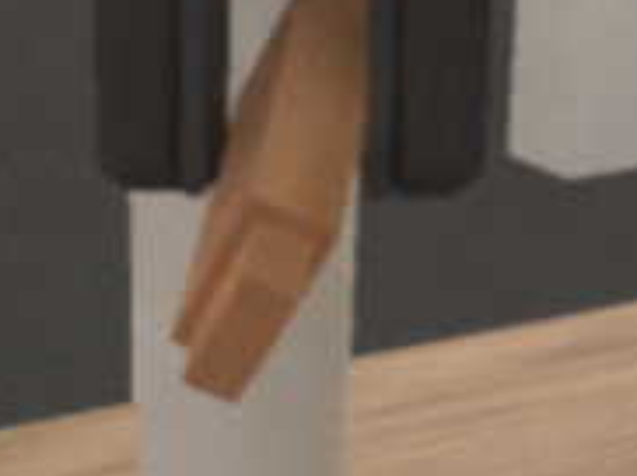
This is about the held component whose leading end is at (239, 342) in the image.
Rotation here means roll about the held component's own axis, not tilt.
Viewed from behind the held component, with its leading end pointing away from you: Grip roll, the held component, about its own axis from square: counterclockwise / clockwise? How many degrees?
counterclockwise, 26°
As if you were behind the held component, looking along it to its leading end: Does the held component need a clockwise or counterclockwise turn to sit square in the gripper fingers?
clockwise
